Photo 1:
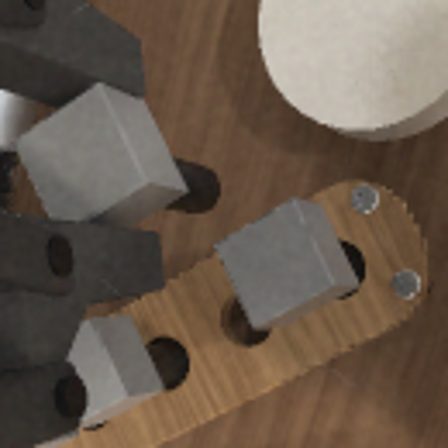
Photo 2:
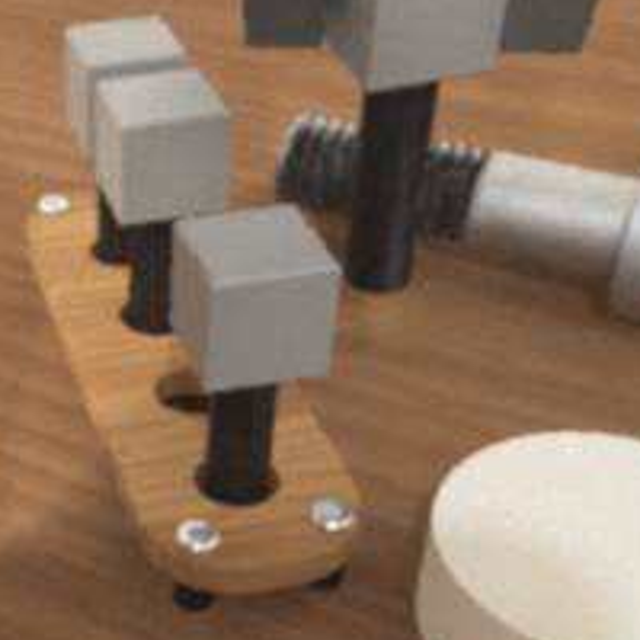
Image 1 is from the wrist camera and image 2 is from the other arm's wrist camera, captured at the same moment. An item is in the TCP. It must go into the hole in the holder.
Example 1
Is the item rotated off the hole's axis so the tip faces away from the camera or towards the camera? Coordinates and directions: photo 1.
Away

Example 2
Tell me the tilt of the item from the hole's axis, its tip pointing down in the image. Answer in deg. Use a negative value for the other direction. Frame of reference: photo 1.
0
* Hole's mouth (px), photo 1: (246, 318)
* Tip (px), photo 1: (197, 189)
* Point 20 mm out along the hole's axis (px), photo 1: (204, 321)
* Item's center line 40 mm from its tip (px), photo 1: (90, 164)
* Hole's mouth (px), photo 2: (193, 390)
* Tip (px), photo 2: (377, 275)
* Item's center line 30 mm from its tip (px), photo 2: (406, 46)
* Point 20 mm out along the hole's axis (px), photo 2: (199, 264)
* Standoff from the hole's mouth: 21 mm
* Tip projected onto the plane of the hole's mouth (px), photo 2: (357, 408)
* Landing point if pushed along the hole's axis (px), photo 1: (242, 200)

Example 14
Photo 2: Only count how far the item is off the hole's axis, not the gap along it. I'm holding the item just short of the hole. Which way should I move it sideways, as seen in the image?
Left.

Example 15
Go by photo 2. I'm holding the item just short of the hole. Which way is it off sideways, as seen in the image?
Right.
